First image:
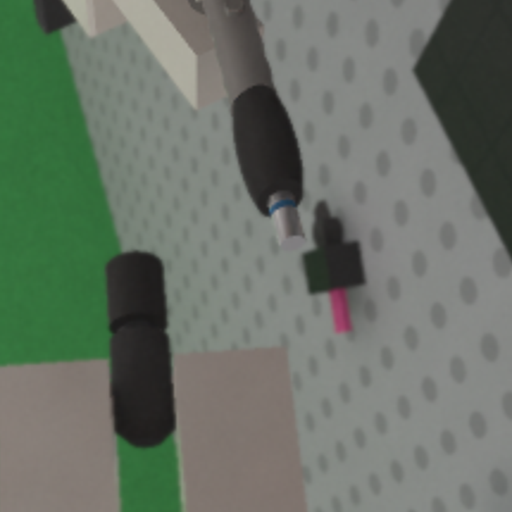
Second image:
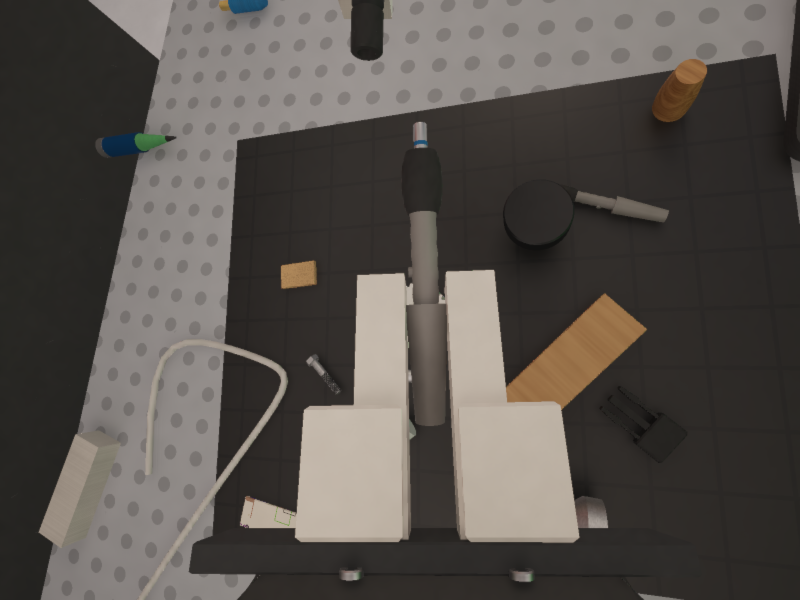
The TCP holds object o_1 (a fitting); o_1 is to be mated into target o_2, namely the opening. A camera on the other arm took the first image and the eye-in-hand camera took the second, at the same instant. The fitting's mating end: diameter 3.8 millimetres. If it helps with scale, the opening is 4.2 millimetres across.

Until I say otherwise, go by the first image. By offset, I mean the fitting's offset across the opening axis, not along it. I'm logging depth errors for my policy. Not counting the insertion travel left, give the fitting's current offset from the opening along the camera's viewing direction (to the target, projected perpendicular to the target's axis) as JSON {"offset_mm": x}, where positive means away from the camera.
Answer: {"offset_mm": 14}
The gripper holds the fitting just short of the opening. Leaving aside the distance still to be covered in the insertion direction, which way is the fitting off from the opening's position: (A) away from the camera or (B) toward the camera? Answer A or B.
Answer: A
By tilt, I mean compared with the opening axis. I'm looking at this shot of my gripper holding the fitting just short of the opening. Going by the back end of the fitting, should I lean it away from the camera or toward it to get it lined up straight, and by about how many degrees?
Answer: Toward the camera, 4°
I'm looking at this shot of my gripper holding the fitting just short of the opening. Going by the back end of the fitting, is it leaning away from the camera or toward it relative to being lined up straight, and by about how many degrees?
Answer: Away from the camera, 4°
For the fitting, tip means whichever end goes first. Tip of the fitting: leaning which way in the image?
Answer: Right
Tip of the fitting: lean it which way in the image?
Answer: Left
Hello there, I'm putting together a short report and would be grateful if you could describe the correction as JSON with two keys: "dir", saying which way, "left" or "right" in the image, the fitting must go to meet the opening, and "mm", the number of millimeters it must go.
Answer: {"dir": "left", "mm": 21}
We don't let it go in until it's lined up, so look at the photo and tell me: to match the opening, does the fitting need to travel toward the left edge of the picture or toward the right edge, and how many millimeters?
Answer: Toward the left edge, 21 mm
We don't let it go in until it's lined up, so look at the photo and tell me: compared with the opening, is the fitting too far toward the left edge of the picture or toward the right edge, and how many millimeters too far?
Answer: Toward the right edge, 21 mm
